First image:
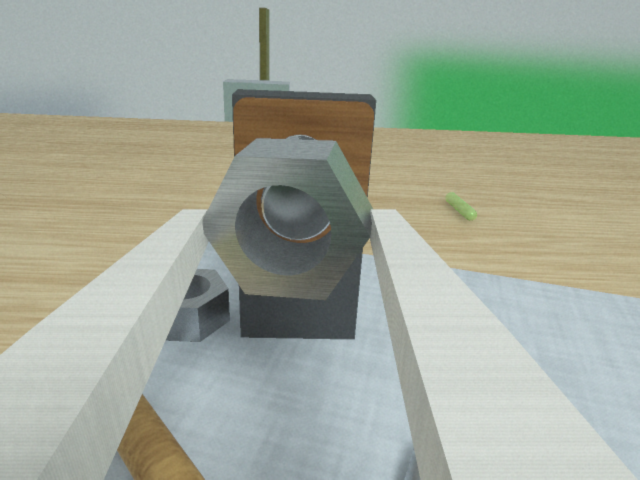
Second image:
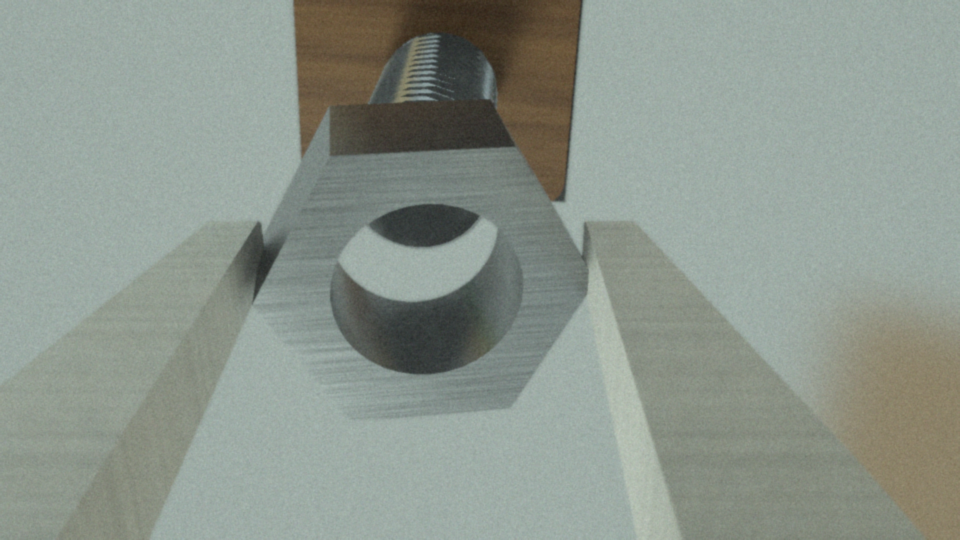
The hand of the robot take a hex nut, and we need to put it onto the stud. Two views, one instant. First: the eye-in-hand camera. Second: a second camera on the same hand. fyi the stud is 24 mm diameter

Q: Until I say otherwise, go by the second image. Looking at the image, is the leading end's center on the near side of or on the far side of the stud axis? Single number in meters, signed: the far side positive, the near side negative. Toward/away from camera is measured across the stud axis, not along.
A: 0.004

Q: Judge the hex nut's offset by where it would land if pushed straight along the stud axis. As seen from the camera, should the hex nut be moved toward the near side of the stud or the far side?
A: near

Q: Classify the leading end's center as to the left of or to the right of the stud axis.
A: right

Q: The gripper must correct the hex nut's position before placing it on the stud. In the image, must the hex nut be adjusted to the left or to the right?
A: To the left

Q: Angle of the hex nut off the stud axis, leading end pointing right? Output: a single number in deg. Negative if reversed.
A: -9.5

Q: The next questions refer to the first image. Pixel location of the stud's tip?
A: (298,207)

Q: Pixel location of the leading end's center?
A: (297,204)

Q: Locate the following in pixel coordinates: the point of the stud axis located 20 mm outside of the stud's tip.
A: (297,233)

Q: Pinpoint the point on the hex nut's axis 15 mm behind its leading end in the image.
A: (287,224)

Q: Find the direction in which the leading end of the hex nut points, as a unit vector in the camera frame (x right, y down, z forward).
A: [0.14, -0.40, 0.90]

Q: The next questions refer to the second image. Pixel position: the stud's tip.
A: (418,183)

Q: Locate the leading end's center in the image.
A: (414,227)

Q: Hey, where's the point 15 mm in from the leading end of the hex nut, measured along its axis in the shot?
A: (424,274)

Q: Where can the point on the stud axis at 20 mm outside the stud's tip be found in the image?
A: (406,238)

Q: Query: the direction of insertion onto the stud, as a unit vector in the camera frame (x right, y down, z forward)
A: [0.02, -0.45, 0.89]

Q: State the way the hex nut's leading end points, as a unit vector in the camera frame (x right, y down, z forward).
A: [-0.14, -0.46, 0.88]

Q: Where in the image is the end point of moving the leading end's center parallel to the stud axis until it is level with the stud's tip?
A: (419,207)

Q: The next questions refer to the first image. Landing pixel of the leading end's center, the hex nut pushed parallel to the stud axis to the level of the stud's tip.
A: (297,195)
